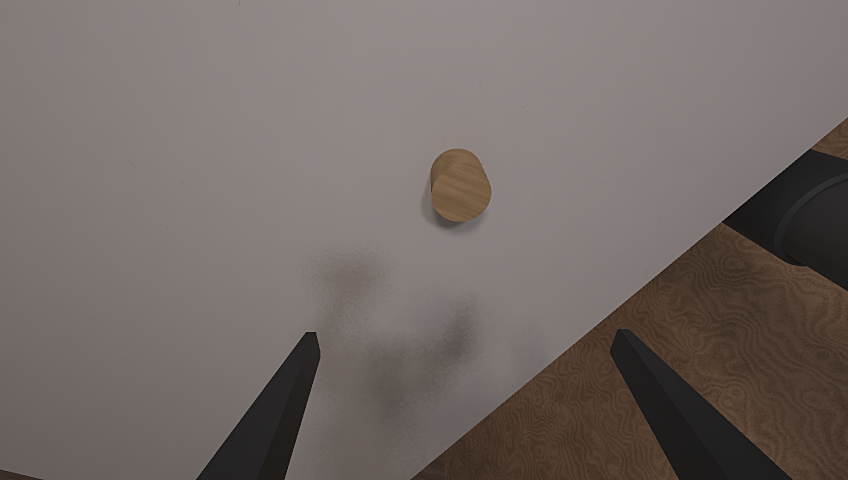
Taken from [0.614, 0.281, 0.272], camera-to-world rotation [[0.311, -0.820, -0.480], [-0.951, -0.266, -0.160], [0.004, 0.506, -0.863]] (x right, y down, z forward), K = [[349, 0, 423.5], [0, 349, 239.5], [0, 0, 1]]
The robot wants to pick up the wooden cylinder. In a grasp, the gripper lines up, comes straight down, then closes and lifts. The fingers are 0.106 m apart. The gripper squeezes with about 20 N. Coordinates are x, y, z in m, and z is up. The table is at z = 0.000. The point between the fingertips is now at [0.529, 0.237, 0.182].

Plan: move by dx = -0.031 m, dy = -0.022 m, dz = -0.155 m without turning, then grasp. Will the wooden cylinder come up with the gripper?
No.
